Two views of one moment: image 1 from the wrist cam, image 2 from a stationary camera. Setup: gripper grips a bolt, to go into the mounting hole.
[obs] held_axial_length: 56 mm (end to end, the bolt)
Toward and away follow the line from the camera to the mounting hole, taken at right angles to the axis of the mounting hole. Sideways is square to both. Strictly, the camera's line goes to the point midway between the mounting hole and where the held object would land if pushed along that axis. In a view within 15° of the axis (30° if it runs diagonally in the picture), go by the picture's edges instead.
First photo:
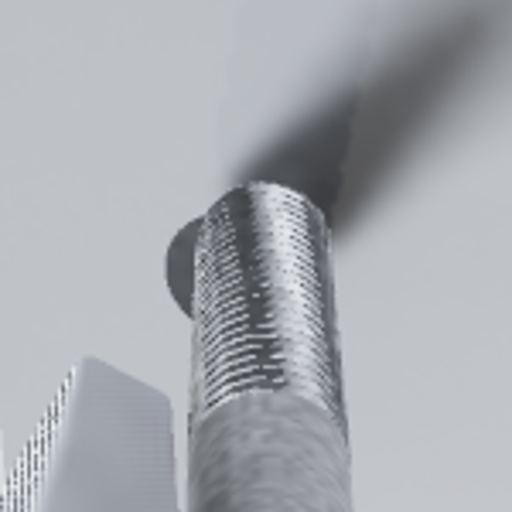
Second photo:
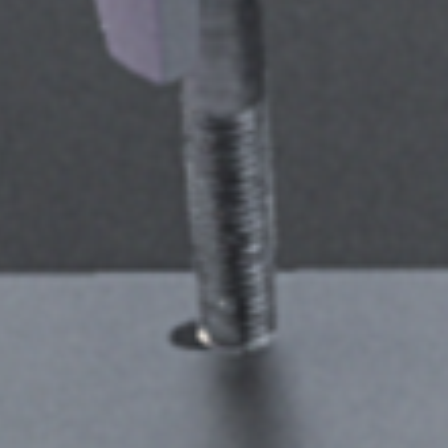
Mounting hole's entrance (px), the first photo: (234, 277)
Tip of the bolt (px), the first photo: (263, 242)
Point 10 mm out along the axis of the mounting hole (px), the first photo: (184, 363)
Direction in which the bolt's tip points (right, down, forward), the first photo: [-0.02, -0.30, 0.96]
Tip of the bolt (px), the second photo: (238, 329)
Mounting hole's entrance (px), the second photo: (212, 332)
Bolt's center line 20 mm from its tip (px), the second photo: (228, 166)
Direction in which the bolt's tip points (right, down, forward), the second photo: [-0.02, 0.81, 0.58]
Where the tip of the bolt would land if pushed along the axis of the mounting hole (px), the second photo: (240, 341)
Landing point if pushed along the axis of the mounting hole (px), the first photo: (269, 231)
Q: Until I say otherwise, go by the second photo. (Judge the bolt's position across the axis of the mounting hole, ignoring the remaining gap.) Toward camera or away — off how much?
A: 3.1 mm toward the camera.
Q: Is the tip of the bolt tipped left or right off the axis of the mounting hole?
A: Left
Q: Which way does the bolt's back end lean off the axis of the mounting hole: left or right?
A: Right
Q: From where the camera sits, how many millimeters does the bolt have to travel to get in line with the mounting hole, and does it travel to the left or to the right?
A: 2.6 mm, to the left
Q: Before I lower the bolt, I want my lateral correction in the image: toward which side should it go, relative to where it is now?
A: The left.
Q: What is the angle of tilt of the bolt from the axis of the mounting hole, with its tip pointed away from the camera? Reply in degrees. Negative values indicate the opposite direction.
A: 18
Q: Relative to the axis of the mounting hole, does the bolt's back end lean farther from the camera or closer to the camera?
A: Closer
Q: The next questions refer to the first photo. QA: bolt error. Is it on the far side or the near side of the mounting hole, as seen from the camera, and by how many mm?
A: Near side, 4.1 mm
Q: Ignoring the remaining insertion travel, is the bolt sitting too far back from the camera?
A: No.
